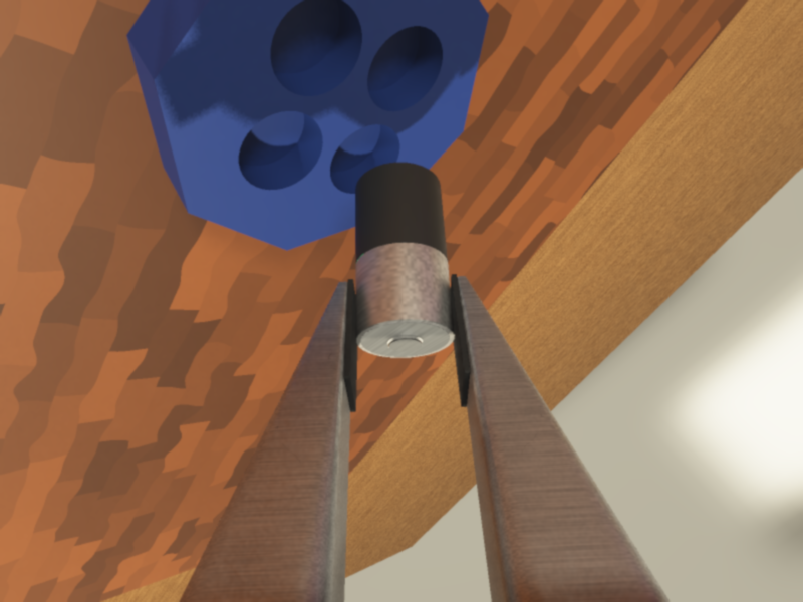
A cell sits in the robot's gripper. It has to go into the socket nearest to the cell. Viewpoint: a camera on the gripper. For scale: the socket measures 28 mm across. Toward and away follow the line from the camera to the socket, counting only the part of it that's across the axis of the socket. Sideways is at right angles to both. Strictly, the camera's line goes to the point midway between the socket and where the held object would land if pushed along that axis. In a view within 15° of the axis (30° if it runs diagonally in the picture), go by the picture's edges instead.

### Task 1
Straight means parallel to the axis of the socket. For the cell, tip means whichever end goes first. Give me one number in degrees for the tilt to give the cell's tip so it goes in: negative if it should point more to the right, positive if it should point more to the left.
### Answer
+30°
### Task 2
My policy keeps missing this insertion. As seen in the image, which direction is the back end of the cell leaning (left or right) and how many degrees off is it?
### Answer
Left, 30 degrees
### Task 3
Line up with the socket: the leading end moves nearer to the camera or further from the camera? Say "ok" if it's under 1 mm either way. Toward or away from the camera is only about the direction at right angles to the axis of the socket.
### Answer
Further
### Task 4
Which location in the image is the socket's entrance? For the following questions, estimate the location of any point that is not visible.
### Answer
[365, 160]
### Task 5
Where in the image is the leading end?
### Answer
[398, 189]
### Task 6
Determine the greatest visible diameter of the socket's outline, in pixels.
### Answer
81
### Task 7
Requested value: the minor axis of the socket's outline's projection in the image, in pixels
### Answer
55
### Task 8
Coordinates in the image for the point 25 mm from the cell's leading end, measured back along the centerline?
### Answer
[401, 259]
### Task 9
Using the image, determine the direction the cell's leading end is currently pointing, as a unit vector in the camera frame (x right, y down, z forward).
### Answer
[-0.04, -0.89, 0.46]
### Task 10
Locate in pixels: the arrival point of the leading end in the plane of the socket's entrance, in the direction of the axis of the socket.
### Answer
[353, 139]
